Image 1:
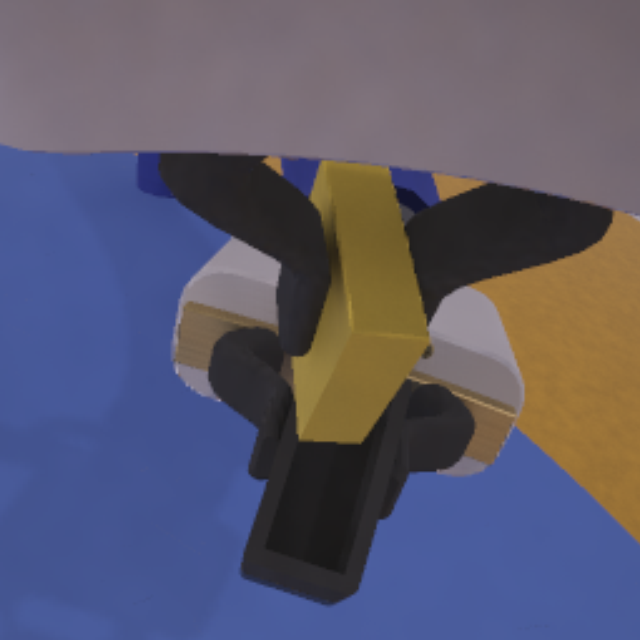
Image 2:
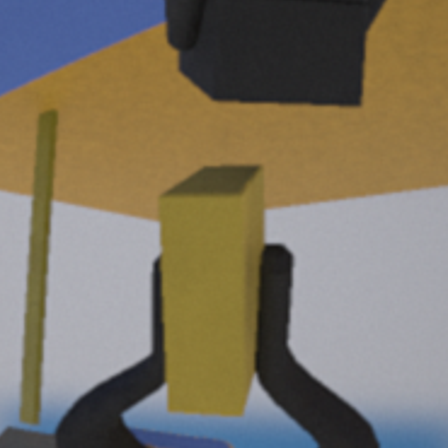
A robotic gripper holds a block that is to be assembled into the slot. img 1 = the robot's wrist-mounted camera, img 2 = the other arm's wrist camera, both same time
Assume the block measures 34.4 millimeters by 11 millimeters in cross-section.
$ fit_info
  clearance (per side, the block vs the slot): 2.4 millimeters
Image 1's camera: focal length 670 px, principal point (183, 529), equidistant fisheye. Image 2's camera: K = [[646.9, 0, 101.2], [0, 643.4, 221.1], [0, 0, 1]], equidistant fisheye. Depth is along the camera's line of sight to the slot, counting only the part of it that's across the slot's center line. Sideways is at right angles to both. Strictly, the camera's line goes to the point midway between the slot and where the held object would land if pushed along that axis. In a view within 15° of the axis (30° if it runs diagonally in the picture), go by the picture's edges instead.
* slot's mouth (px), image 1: (333, 465)
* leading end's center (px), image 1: (321, 357)
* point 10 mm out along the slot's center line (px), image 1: (342, 448)
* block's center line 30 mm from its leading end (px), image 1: (369, 246)
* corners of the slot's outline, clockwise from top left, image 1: (321, 365), (395, 389), (344, 574), (264, 548)
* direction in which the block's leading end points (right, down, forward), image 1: [-0.06, 0.31, 0.95]
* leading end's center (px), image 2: (218, 177)
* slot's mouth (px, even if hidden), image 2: (255, 84)
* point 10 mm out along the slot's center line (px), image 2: (252, 140)
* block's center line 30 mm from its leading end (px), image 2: (223, 357)
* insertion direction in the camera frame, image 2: [0.00, -0.95, -0.33]
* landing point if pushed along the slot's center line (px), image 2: (222, 94)
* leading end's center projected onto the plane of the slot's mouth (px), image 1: (311, 386)

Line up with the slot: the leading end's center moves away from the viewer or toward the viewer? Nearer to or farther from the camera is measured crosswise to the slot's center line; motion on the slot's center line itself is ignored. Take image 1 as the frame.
toward

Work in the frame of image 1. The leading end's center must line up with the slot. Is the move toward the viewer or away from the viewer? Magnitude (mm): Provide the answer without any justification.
toward, 13.5 mm

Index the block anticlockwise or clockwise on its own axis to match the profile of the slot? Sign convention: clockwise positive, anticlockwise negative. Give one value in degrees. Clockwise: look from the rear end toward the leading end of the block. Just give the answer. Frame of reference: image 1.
+19

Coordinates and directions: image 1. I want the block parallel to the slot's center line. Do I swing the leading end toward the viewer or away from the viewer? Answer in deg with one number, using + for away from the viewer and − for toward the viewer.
+9

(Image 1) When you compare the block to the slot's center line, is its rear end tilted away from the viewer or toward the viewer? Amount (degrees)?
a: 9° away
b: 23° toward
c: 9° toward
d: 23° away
a
